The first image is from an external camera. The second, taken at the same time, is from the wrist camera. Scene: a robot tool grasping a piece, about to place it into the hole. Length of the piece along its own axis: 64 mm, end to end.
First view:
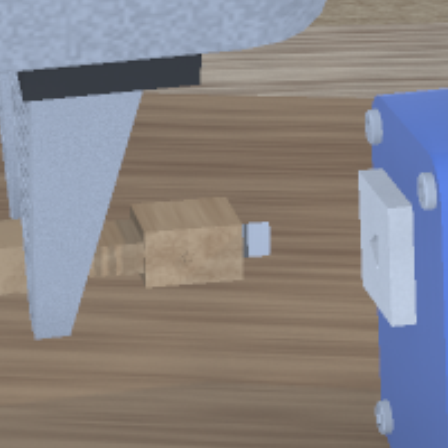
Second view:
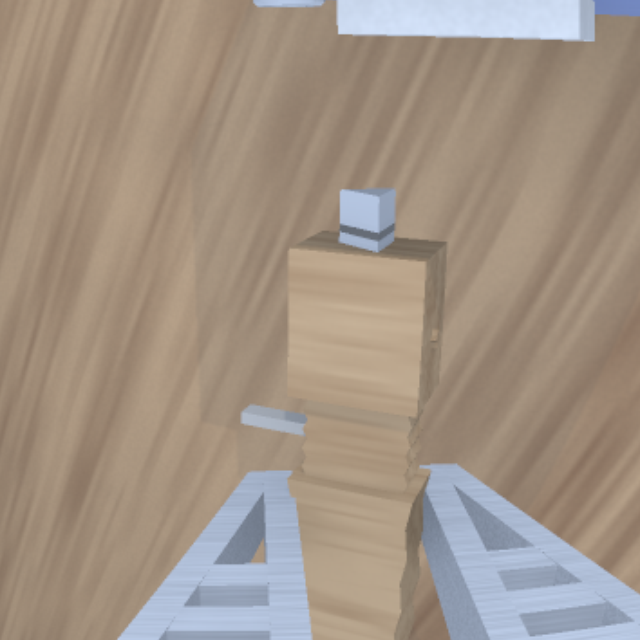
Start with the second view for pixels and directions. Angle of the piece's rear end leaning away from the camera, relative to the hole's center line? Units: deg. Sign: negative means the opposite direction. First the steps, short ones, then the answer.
If it were straight, the piece would be seen about 100° from end-on
It's seen about 99° from end-on
Its rear end leans 100 - 99 = 1° towards the camera, so its tip points away from the camera
=> -1
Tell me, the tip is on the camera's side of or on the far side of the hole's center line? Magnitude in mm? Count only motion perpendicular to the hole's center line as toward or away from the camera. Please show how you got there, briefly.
The second view: tip at (371, 191), hole at (478, 36)
The first view: tip at (267, 235), hole at (374, 247)
Let g be the gap along the axis, d the offset away from the second view's camera, and s the offset to the right in the second view
s ≈ -10.1 mm
In the second view it looks 15.4 mm out along the axis: 1.0 g + 0.01 d = 15.4
In the first view it looks -3.9 mm across the axis (down is positive): 0.82 d + 0.57 s = -3.9
Solving: g = 15.4 mm, d = 2.3 mm
=> Far side, 2.3 mm
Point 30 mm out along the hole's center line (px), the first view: (190, 268)
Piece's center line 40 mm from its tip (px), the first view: (21, 255)
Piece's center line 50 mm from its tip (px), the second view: (351, 607)
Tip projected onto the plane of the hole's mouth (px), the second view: (371, 35)
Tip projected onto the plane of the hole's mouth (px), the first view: (360, 225)
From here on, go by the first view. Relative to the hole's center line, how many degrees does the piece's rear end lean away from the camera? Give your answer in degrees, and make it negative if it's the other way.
-1
